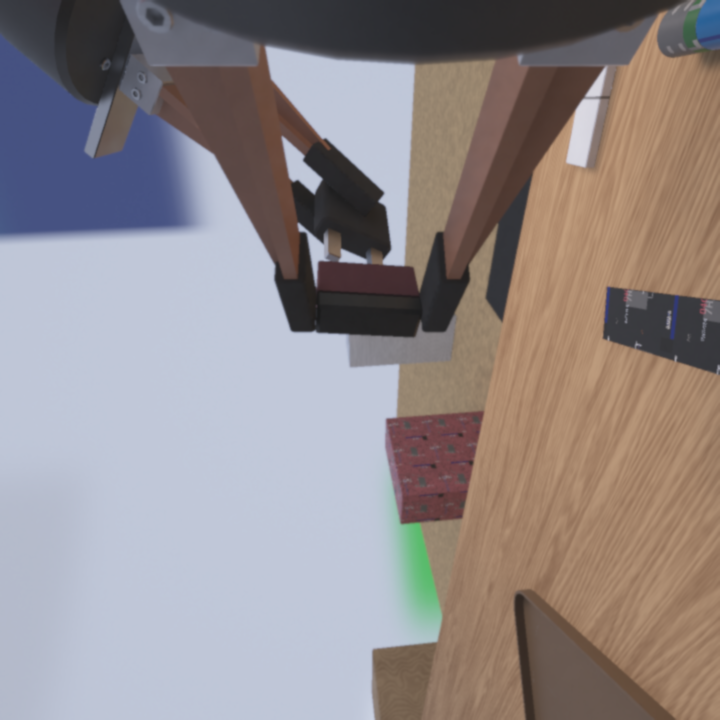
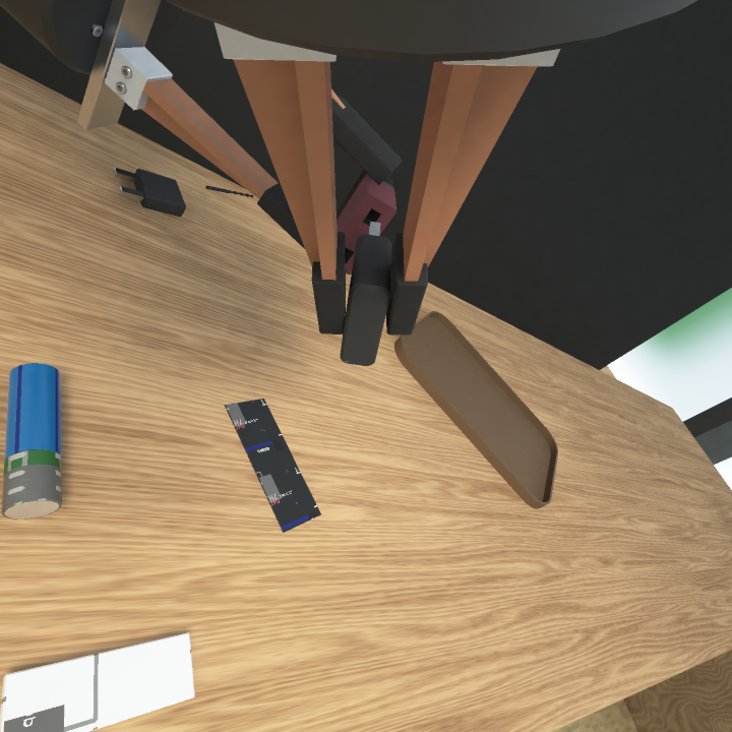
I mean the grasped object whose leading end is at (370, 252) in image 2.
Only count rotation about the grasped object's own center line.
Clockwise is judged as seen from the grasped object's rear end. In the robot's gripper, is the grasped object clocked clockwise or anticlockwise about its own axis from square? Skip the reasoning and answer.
Clockwise

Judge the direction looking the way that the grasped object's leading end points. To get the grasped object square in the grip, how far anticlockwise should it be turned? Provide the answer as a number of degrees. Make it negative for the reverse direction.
7

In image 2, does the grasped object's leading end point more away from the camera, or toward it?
Away

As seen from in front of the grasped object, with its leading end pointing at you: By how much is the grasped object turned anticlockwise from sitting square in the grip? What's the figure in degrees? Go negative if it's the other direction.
7

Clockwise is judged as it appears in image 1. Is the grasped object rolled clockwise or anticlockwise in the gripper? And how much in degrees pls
Anticlockwise, 7°
